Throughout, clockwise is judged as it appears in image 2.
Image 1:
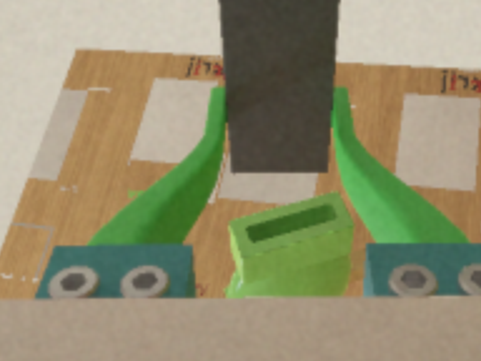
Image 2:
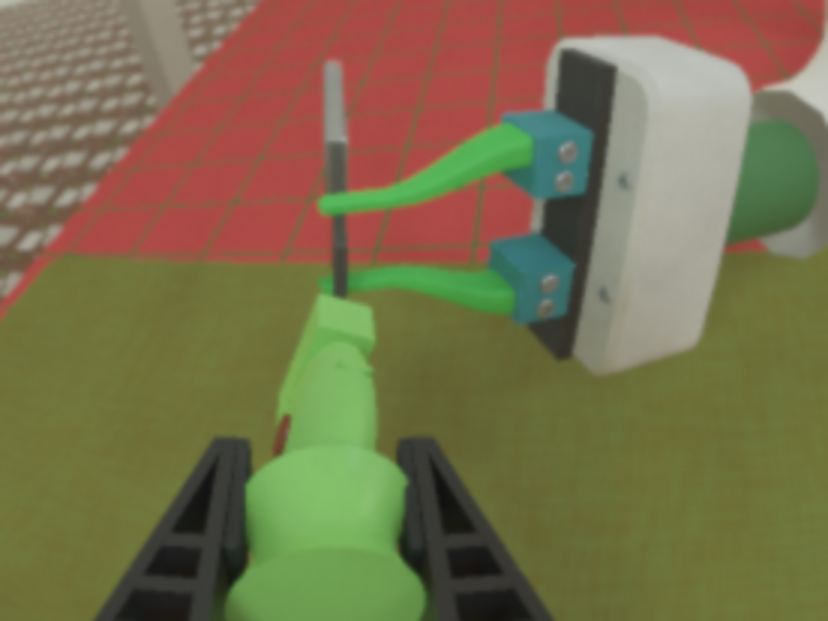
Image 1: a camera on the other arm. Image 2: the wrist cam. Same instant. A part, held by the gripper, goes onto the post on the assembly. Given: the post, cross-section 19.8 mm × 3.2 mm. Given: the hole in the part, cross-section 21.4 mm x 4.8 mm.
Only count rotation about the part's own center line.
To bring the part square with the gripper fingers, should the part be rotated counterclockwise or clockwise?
Counterclockwise
